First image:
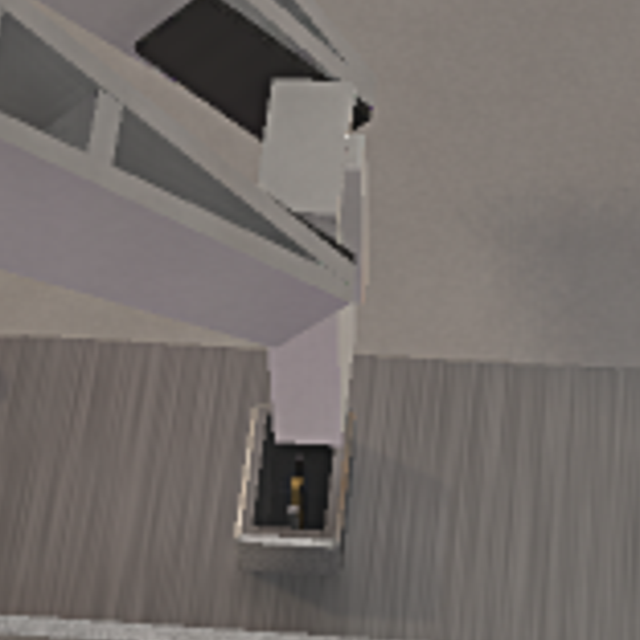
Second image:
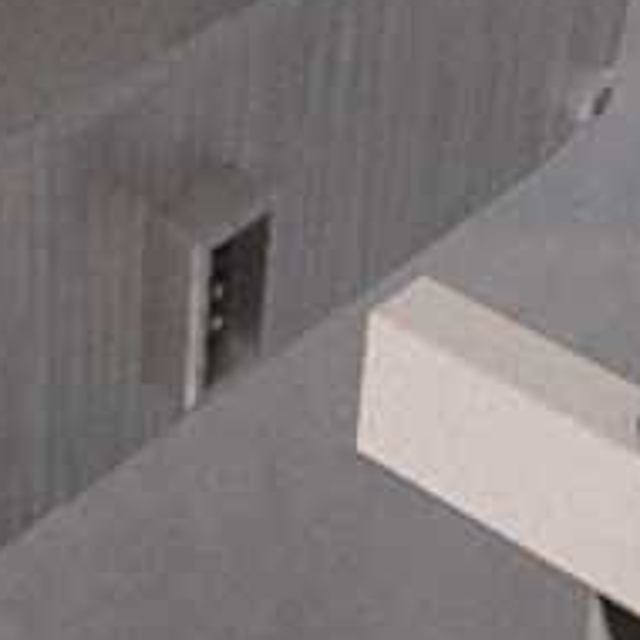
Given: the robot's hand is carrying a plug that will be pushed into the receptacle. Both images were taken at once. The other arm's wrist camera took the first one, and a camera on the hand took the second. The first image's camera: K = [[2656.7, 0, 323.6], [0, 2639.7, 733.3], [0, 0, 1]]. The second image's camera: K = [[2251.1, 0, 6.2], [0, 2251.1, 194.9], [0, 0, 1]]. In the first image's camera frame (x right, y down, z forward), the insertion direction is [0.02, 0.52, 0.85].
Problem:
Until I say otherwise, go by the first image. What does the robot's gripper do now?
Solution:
Move the plug 1.8 mm to the left. Then push it straight in.

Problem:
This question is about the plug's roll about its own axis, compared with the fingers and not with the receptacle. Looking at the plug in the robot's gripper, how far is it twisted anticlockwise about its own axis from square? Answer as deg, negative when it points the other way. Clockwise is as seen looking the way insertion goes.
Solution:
0

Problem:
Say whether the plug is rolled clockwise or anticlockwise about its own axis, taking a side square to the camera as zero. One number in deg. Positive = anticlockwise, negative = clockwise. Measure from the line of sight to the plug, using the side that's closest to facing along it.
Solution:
-8
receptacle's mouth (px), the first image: (295, 471)
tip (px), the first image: (315, 391)
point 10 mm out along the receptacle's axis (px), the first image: (290, 390)
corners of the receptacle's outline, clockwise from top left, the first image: (267, 413), (337, 417), (324, 531), (251, 526)
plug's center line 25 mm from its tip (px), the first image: (304, 155)
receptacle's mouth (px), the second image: (236, 302)
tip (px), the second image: (385, 360)
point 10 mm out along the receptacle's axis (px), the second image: (365, 373)
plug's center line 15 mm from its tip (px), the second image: (599, 478)
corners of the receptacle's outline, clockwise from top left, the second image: (211, 249), (270, 210), (260, 351), (203, 391)
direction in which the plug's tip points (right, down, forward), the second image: [-0.71, -0.40, 0.58]
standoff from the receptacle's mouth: 10.1 mm
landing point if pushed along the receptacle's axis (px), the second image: (255, 289)
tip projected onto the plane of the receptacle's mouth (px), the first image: (318, 472)

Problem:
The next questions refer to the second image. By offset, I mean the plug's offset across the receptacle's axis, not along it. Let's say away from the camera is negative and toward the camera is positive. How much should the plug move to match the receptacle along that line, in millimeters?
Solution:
+1.3 mm
